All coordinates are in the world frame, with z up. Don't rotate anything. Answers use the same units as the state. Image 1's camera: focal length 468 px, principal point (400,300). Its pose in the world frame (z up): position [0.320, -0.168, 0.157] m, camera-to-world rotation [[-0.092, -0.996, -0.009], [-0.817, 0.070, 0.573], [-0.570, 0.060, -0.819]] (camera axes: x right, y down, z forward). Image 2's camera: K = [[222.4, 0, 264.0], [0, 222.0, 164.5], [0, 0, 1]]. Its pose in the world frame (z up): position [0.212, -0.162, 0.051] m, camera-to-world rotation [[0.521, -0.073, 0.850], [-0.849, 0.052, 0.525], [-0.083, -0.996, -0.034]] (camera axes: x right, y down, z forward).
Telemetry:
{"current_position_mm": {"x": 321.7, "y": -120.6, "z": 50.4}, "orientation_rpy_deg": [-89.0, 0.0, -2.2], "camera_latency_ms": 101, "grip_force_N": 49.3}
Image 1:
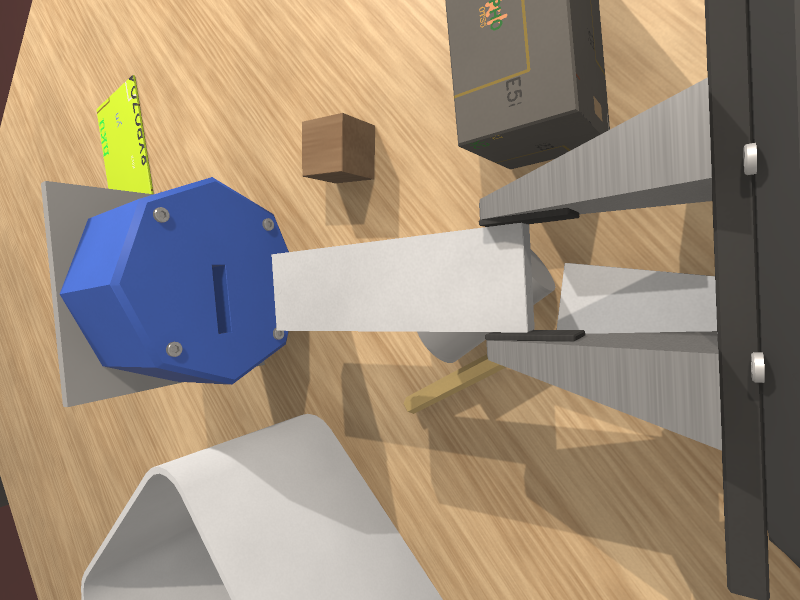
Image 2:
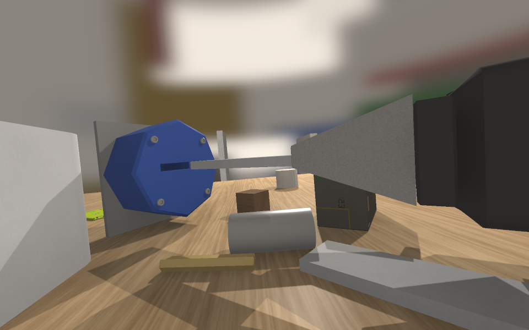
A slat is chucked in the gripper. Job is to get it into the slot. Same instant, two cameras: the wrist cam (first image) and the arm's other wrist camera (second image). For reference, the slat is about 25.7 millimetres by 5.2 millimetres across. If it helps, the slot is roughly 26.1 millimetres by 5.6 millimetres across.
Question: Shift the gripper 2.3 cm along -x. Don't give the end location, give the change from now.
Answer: {"x": -23.0, "y": 0.0, "z": 0.0}
